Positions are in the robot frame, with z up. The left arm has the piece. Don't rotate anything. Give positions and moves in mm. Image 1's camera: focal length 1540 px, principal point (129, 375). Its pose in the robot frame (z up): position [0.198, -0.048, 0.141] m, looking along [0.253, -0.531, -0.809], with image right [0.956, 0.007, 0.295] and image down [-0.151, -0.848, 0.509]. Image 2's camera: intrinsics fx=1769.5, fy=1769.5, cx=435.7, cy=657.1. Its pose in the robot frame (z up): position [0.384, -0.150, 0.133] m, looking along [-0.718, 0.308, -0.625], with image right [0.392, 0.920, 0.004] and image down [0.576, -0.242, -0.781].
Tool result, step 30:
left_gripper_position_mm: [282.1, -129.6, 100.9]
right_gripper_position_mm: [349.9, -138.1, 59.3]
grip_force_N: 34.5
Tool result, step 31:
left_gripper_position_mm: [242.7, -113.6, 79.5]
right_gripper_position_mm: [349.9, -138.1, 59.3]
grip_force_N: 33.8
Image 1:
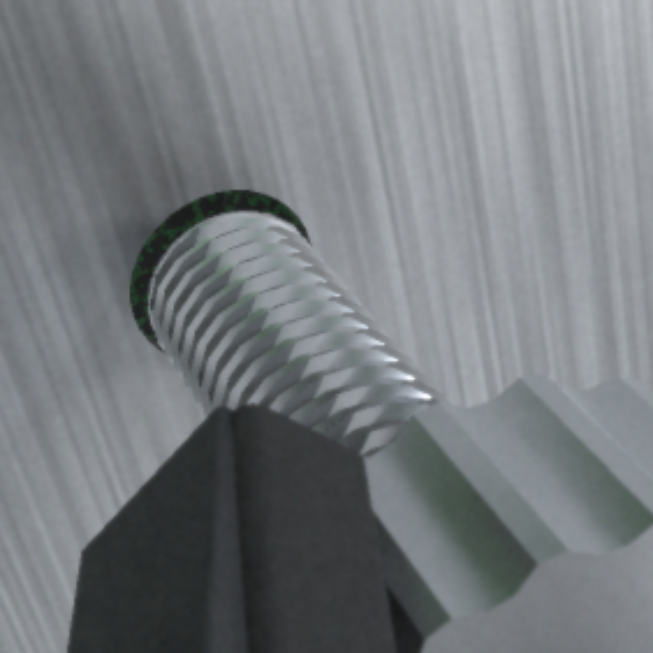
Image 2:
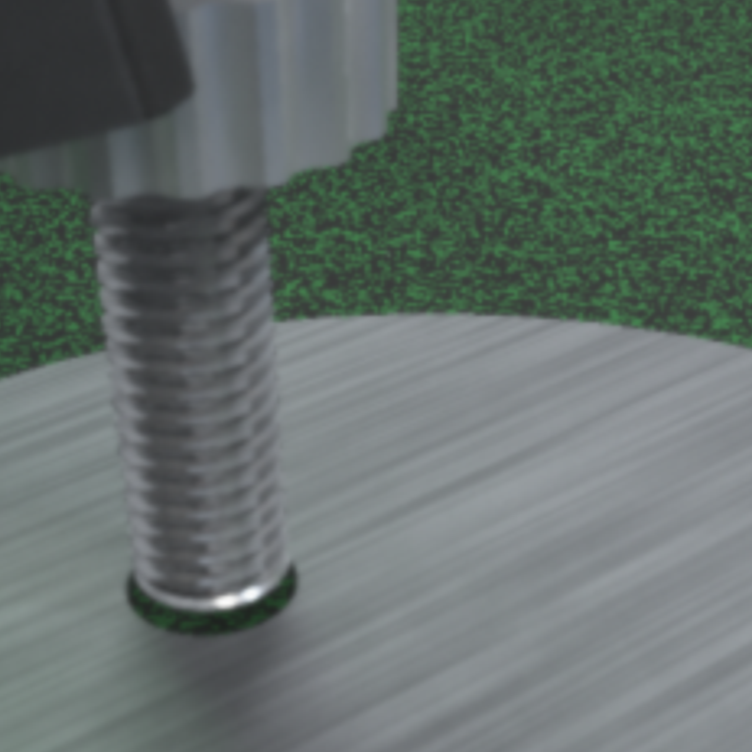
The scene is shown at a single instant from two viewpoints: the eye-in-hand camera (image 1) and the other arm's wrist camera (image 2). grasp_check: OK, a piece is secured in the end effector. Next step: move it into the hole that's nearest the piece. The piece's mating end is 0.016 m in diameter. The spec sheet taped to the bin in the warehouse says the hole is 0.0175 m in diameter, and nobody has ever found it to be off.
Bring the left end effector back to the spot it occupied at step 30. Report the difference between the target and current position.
[39.4, -16.0, 21.4]

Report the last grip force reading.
33.8 N

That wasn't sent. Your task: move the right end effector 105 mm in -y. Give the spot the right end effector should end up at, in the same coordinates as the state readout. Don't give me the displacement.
[349.9, -243.1, 59.3]
